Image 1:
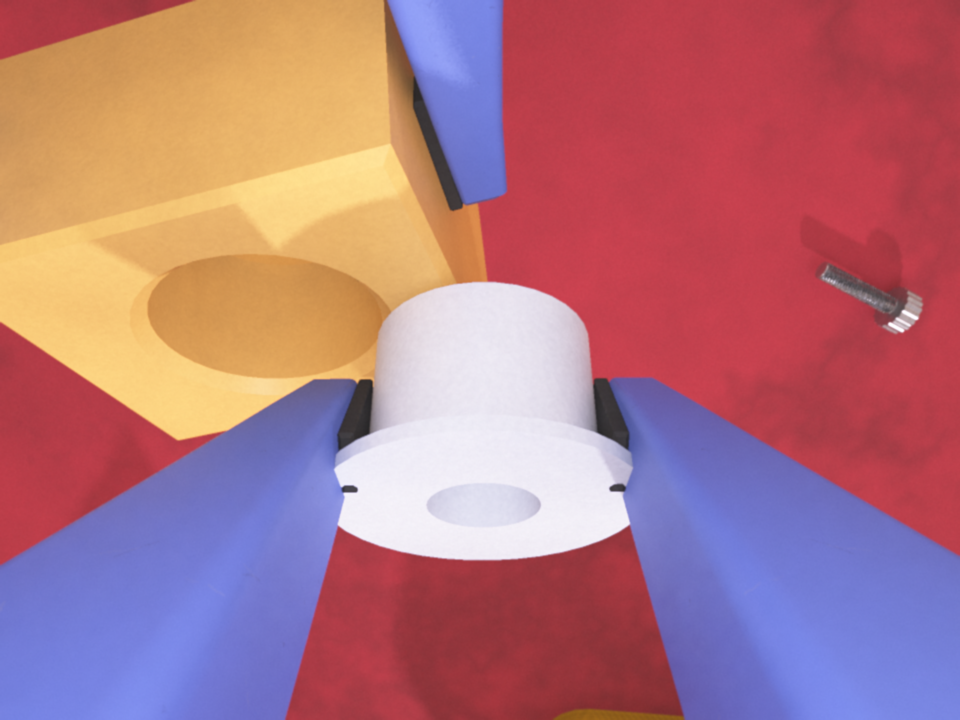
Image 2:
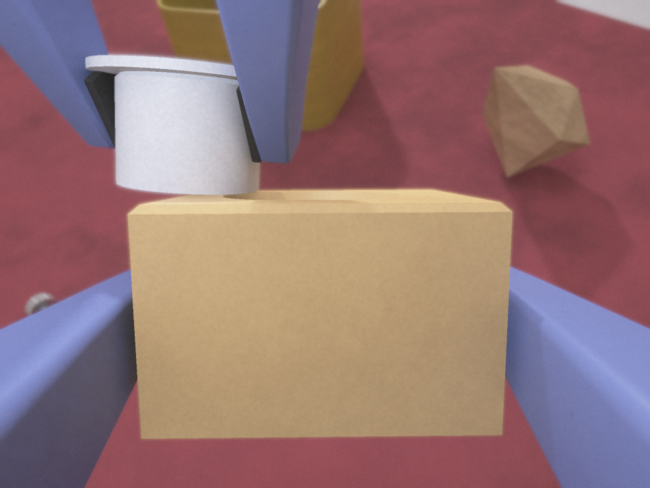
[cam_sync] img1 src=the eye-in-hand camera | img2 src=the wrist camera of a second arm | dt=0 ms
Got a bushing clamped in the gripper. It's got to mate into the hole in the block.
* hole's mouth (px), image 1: (268, 334)
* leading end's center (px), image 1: (482, 348)
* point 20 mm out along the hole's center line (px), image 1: (261, 461)
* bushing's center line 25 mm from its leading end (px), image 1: (483, 502)
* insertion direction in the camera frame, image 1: [-0.09, -0.86, 0.51]
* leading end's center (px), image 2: (189, 185)
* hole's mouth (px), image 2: (312, 195)
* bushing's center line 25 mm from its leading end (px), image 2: (191, 74)
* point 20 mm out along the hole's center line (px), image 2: (311, 97)
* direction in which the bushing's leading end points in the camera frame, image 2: [-0.07, 0.97, 0.21]
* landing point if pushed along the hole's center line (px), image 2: (190, 193)
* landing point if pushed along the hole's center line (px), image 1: (481, 338)

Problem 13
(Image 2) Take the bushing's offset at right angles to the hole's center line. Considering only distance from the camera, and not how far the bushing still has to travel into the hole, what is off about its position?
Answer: It is too far from the camera

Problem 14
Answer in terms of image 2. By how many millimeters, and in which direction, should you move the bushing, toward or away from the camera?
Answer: 17.1 mm toward the camera

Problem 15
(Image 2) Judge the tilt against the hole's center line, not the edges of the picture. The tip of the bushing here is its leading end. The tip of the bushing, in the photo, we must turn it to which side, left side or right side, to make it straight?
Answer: right

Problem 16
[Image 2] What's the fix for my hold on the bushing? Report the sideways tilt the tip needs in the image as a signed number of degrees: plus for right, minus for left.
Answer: 4°

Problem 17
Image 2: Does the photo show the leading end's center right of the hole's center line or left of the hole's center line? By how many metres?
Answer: left, 0.0268 m

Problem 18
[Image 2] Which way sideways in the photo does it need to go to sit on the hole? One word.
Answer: right

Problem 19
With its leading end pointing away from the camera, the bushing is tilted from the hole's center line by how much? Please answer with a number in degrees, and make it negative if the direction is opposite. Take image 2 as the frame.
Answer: 5

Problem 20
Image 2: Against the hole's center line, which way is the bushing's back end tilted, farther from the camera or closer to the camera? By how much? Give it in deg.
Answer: closer, 5 degrees
